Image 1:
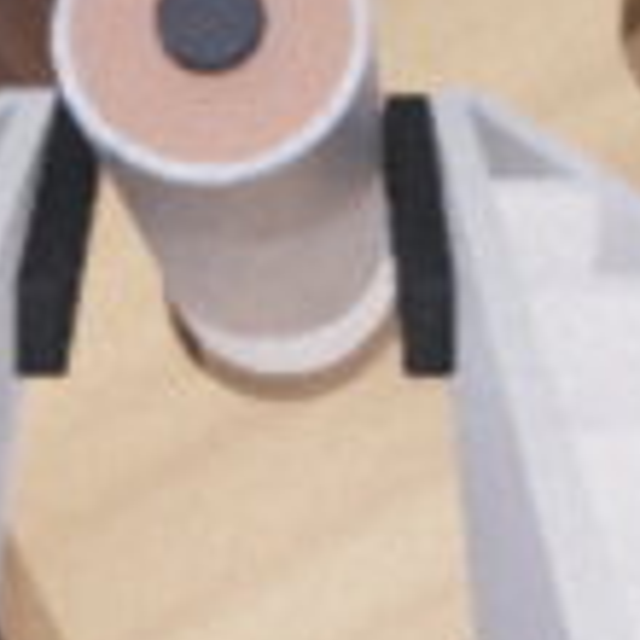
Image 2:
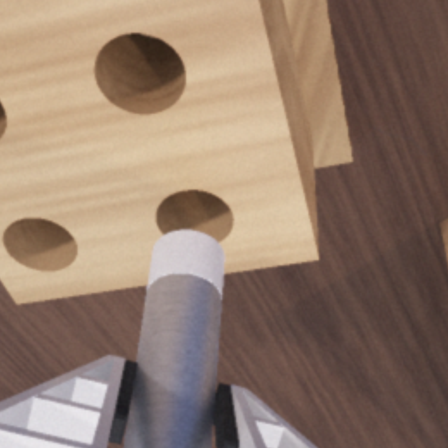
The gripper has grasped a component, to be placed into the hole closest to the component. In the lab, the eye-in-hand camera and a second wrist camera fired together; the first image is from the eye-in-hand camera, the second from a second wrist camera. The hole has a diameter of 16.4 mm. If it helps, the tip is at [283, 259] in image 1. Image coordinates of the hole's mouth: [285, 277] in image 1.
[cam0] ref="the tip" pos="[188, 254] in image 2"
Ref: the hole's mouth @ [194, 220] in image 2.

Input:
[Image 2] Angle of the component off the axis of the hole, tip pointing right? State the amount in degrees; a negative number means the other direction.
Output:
0
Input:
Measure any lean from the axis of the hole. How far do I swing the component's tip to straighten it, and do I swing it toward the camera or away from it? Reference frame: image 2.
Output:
2°, away from the camera
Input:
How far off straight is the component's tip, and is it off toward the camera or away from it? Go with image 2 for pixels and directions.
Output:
2°, toward the camera
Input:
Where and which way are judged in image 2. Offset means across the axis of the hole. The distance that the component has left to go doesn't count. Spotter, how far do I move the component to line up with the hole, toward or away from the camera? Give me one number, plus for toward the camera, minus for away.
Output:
-0.7 mm
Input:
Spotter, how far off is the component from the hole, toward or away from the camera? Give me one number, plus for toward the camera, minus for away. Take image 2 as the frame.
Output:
+0.7 mm
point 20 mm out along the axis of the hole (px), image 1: [263, 222]
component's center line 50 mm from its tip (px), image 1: [211, 24]
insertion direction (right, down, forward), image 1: [0.04, 0.32, 0.95]
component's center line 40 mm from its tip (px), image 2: [169, 430]
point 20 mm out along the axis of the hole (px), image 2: [187, 290]
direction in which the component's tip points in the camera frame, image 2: [0.06, -0.77, 0.64]
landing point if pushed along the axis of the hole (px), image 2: [192, 217]
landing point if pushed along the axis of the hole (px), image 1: [294, 287]
